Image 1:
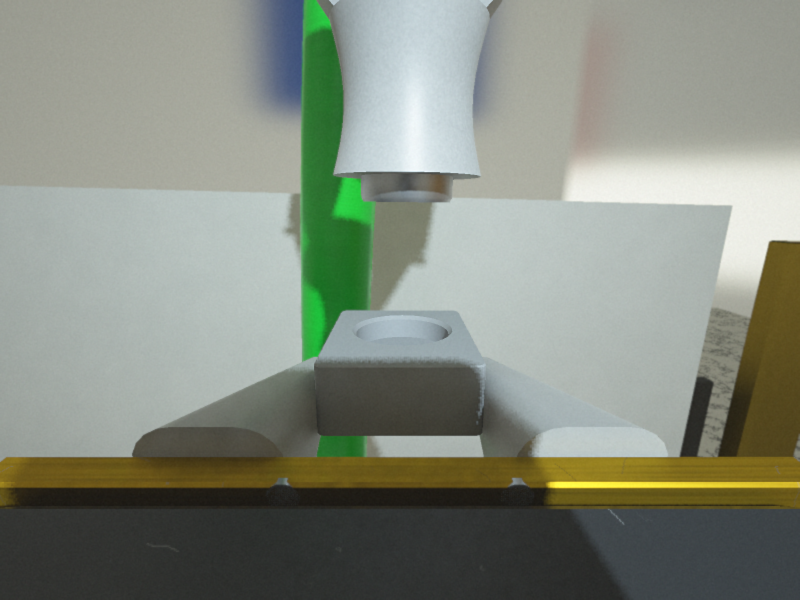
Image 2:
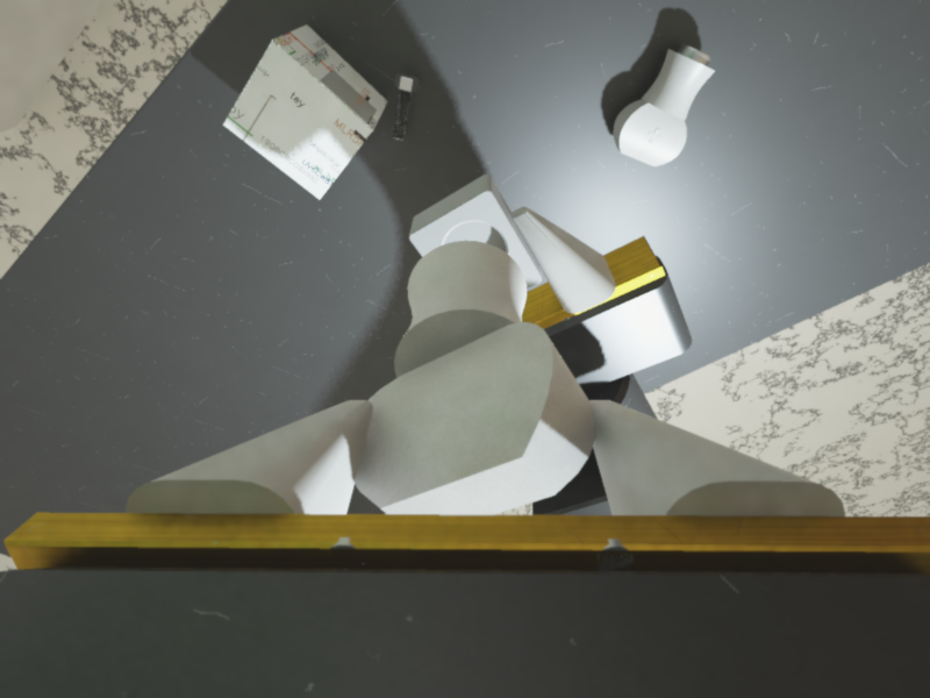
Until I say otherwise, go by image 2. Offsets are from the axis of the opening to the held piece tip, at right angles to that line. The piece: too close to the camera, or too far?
Too close
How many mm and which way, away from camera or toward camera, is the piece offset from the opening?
6.0 mm toward the camera.
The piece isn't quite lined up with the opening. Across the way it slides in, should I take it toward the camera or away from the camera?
away
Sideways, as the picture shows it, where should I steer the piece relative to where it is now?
Further right
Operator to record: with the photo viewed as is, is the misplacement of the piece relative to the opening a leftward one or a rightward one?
Leftward
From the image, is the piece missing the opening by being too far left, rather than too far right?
Yes
